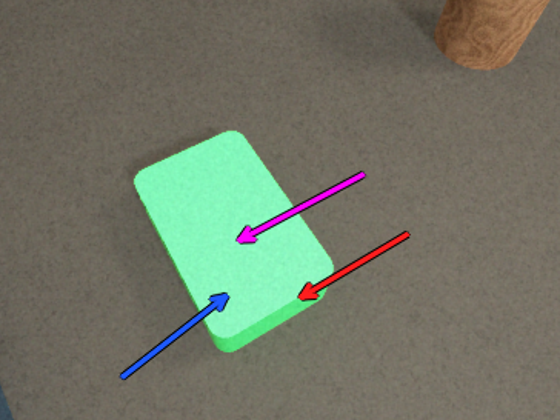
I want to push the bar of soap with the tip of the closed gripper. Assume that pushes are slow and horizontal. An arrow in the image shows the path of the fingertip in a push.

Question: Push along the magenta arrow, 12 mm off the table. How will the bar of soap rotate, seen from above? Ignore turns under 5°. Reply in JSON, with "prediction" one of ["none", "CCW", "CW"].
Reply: {"prediction": "CW"}
